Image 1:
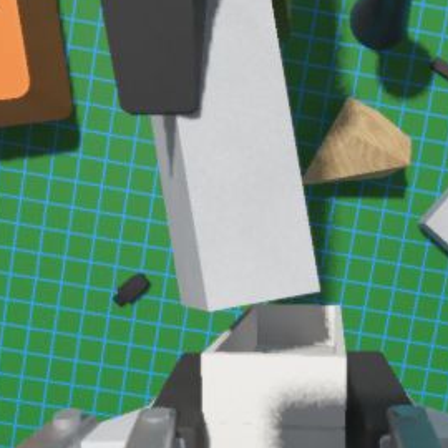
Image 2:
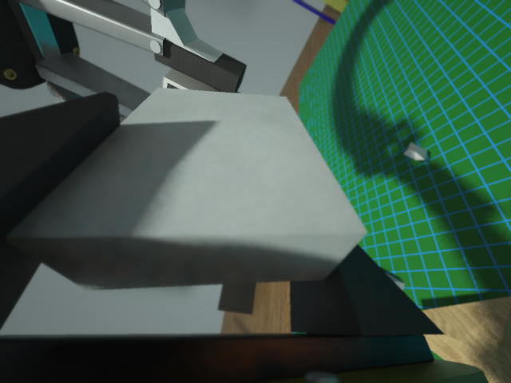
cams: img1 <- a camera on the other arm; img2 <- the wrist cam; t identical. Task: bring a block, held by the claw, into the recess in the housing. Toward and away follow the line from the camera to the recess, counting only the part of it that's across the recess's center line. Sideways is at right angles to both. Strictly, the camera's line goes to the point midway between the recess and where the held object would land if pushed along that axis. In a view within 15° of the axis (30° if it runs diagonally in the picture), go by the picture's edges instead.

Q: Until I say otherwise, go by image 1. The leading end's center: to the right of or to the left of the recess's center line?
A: Left
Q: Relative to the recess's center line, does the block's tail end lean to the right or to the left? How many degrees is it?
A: Left, 9°
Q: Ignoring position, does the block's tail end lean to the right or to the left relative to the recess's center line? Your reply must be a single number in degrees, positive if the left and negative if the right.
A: 9
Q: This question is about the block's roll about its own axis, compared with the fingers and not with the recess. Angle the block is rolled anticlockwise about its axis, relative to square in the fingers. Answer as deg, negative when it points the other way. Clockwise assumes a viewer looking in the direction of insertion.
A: 22
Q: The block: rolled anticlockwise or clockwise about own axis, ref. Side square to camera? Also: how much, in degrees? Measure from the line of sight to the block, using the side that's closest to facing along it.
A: Anticlockwise, 11°
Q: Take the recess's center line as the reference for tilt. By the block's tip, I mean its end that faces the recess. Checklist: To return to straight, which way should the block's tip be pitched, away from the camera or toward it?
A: The tip should be pitched 5° away from the camera.
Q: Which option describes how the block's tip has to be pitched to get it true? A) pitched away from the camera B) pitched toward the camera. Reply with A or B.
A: A
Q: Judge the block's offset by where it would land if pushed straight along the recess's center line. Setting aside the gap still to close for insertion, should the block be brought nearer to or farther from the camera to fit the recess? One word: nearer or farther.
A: nearer
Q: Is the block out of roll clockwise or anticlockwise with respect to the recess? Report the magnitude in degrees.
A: Anticlockwise, 22°
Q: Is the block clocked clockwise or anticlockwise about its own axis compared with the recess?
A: Anticlockwise
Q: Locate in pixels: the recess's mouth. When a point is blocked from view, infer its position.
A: (287, 323)
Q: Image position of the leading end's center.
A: (237, 299)
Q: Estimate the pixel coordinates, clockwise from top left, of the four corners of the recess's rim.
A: (257, 304), (334, 306), (336, 354), (213, 351)
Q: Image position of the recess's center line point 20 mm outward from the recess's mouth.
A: (287, 238)
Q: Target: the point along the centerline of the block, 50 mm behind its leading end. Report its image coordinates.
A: (203, 93)
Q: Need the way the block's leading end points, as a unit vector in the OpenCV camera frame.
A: [0.16, 0.99, -0.01]
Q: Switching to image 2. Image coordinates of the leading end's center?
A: (225, 116)
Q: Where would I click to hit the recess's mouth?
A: (218, 129)
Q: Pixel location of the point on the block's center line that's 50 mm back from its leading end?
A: (218, 188)
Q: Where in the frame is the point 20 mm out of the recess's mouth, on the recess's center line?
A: (210, 152)
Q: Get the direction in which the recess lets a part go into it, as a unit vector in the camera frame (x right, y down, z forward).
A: [0.07, -0.78, 0.62]
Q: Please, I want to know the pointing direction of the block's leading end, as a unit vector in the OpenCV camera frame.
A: [-0.07, -0.70, 0.71]
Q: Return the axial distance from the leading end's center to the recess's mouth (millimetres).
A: 5 mm
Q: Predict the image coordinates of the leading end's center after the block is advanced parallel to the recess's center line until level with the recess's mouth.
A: (227, 111)
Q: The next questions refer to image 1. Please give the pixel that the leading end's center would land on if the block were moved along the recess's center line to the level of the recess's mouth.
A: (237, 322)
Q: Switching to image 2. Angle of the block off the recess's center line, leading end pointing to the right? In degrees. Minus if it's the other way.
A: -5
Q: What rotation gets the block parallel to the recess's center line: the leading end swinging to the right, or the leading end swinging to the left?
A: Right
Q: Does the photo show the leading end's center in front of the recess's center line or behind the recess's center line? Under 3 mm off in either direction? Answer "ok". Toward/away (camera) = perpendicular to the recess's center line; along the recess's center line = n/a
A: In front
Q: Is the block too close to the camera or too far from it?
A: Too close
